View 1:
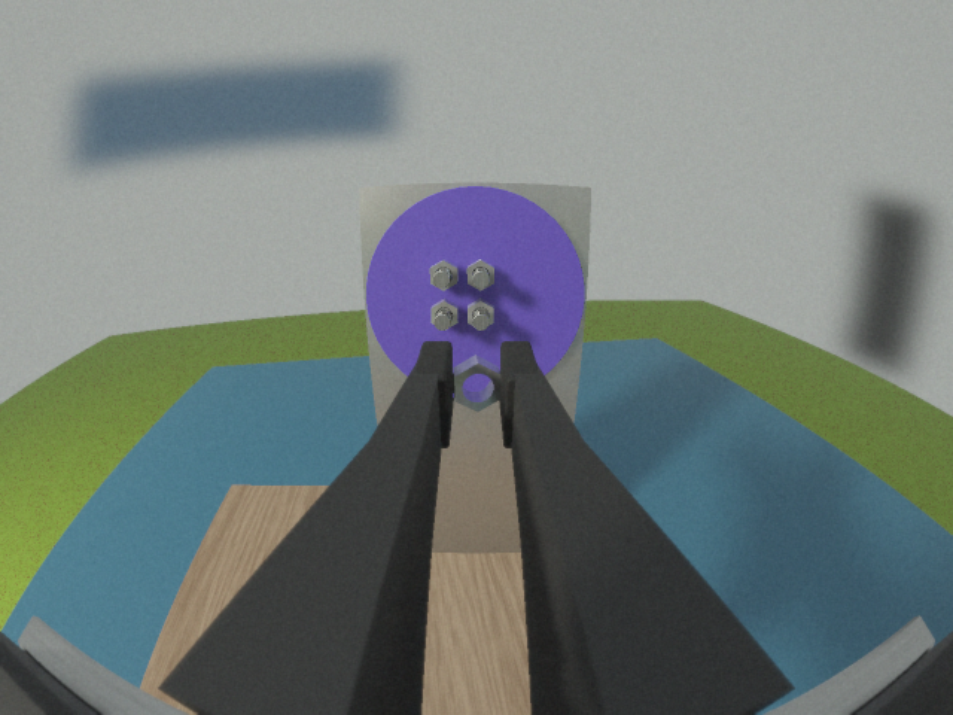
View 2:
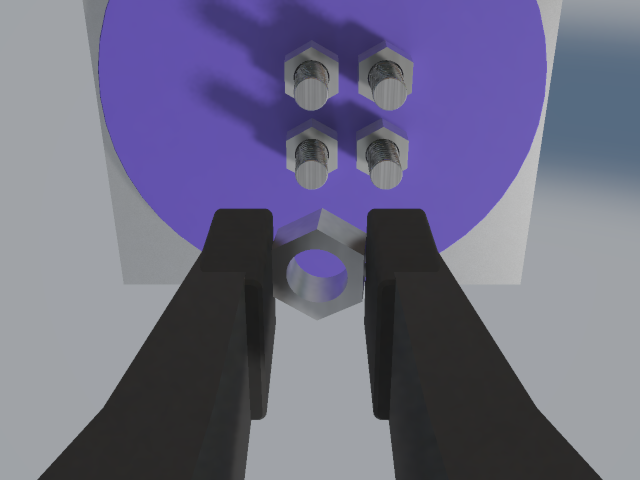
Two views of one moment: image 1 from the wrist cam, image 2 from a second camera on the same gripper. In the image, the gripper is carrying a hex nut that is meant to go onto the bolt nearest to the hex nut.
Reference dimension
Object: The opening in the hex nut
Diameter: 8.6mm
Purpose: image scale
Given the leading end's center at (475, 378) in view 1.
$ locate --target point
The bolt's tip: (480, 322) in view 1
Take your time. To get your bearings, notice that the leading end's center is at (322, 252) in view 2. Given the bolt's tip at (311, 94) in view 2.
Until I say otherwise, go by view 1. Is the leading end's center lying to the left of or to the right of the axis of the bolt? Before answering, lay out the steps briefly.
Leading end at (475, 378), bolt at (480, 322)
Gap along the axis ≈ 68.1 mm
Pushed straight on, it lands at (475, 318)
Its miss has a component of 5.1 px to the left
Scale that way ≈ 2.2 px/mm
Offset = 5.1 / 2.2 = 2.3 mm
Final answer: Left
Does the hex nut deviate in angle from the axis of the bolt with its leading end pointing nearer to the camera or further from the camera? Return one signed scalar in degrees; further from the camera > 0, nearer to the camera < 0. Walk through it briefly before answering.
If it were straight, the hex nut would be seen about 24° from end-on
It's seen about 24° from end-on
Its rear end leans 24 - 24 = 0°
Final answer: 0
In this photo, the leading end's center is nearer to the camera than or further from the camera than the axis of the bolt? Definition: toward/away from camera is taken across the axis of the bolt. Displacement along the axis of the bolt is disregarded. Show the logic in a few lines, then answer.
View 1: leading end at (475, 378), bolt at (480, 322)
View 2: leading end at (322, 252), bolt at (311, 94)
Let g be the gap along the axis, d the offset away from view 1's camera, and s the offset to the right in view 1
s ≈ -2.3 mm
In view 1 it looks 16.0 mm out along the axis: 0.27 g + 0.96 d + 0.02 s = 16.0
In view 2 it looks 22.6 mm out along the axis: 0.3 g - 0.95 d + 0.05 s = 22.6
Solving: g = 68.0 mm, d = -2.4 mm
Final answer: Nearer
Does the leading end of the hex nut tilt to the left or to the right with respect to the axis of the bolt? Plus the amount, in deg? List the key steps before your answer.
Leading end at (475, 378)
10 mm back along its center line: (479, 393)
If it were straight, that would be at (475, 393)
The difference has a component of 4.2 px to the right
At about 3.77 px/mm, that's 4.2 / 3.77 = 1.1 mm
Its rear end leans asin(1.1 / 10) = 6° that way, so its leading end points to the left
Final answer: Left, 6 degrees
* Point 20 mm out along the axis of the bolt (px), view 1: (481, 335)
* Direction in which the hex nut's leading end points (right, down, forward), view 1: [-0.11, -0.35, 0.93]
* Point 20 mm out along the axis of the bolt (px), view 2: (309, 125)
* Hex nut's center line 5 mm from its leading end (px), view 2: (318, 269)
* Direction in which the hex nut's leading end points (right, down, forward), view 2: [0.11, -0.47, 0.87]
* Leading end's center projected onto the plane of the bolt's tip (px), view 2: (321, 103)
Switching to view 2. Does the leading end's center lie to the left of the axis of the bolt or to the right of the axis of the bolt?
Right
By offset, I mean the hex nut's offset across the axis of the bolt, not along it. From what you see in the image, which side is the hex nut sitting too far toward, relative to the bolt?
The right
